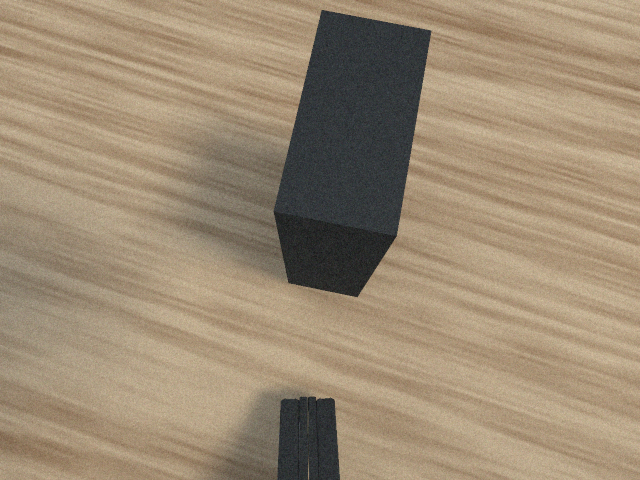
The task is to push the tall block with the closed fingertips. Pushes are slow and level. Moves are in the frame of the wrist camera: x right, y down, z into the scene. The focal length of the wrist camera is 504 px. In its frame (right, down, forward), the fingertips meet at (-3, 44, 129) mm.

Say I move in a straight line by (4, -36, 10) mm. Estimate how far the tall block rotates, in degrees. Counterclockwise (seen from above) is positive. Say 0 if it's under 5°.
0
